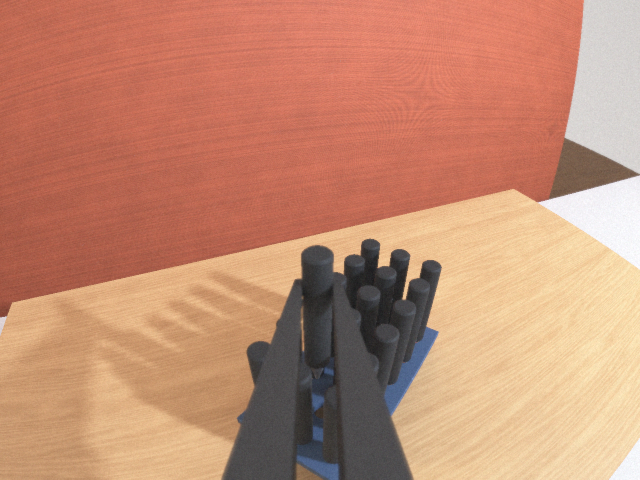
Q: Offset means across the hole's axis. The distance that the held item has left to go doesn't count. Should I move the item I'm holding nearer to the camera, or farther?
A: I should move it nearer.

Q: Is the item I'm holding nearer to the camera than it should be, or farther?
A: It's farther than it should be.

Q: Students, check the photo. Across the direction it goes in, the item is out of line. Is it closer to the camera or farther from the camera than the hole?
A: Farther

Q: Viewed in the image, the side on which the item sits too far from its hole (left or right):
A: Left

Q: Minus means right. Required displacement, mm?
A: -3.6 mm

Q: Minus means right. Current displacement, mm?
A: 3.6 mm
